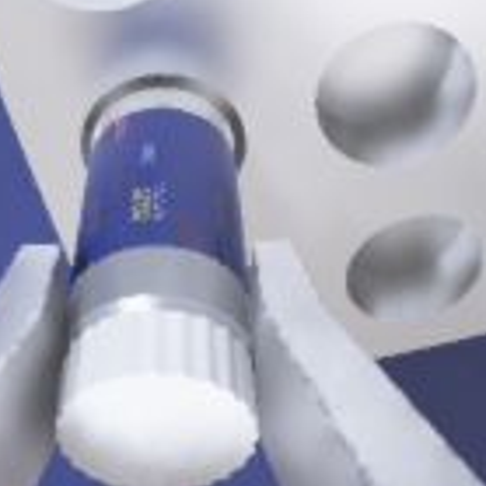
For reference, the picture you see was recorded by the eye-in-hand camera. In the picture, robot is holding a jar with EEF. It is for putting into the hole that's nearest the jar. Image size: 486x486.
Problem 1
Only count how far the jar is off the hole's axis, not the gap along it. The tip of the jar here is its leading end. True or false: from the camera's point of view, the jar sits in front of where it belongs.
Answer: True
